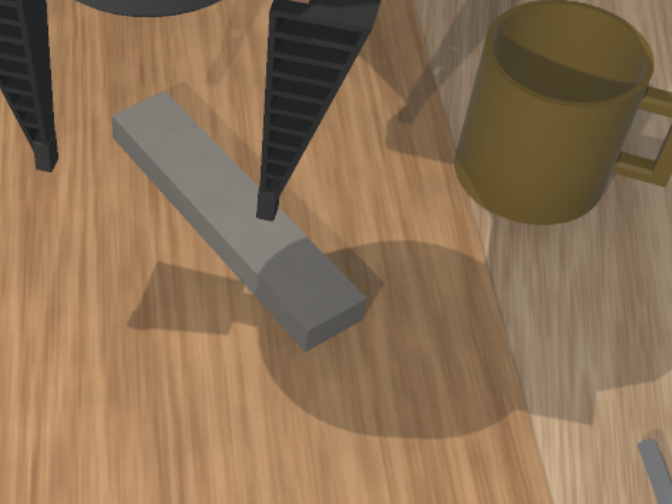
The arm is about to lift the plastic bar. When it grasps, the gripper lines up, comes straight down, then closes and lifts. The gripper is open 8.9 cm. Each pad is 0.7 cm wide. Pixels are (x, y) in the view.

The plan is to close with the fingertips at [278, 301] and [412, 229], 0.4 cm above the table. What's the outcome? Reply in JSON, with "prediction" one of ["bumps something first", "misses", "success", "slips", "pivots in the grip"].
{"prediction": "bumps something first"}
